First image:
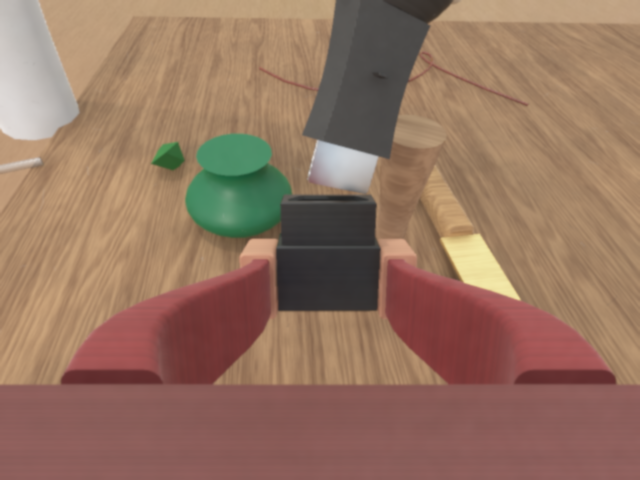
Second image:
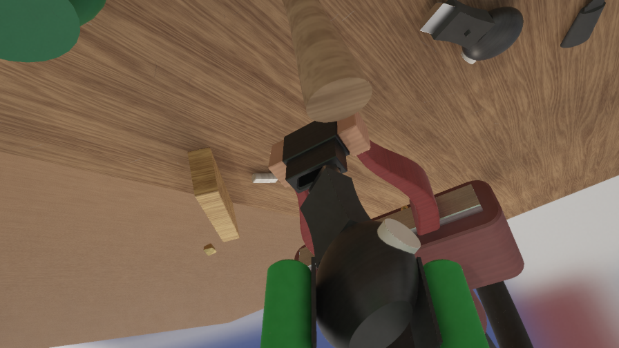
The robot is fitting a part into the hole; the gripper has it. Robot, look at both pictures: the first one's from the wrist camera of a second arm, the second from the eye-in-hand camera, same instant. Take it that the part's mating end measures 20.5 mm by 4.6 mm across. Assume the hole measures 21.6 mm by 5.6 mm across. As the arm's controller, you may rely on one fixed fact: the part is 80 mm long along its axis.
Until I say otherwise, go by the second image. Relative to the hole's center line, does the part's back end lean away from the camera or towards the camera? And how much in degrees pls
11° towards

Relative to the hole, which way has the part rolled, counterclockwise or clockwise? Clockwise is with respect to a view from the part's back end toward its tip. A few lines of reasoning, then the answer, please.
Across its tip, its midline runs from (309, 195) to (330, 162)
Matched to the hole, that would run from (302, 191) to (337, 167)
So it's rolled about 27° counterclockwise
Answer: Counterclockwise

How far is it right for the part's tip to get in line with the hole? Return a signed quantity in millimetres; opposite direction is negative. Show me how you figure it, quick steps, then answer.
Tip at (319, 179), hole at (316, 176)
Gap along the axis ≈ 3.3 mm
Pushed straight in, it lands at (319, 174)
Its miss has a component of 3.6 px right
Scale that way ≈ 2.2 px/mm
Offset = 3.6 / 2.2 = 1.6 mm
Answer: -1.6

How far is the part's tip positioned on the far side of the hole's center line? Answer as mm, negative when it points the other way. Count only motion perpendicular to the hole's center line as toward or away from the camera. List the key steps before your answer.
The second image: tip at (319, 179), hole at (316, 176)
The first image: tip at (334, 186), hole at (328, 198)
Let g be the gap along the axis, d the offset away from the second image's camera, and s the offset to the right in the second image
s ≈ 1.7 mm
In the second image it looks 1.5 mm out along the axis: 0.68 g + 0.73 d - 0.01 s = 1.5
In the first image it looks 3.2 mm out along the axis: 0.97 g - 0.2 d - 0.11 s = 3.2
Solving: g = 3.3 mm, d = -1.0 mm
Answer: -1.0

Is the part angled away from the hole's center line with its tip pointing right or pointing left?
Left

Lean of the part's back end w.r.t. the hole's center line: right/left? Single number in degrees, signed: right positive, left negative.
11
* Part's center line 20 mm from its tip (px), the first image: (354, 116)
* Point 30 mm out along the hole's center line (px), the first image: (328, 87)
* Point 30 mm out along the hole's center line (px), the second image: (317, 227)
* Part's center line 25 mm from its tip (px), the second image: (333, 212)
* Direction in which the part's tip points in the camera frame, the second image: [-0.18, -0.50, 0.84]
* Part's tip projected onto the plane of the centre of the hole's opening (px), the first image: (334, 198)
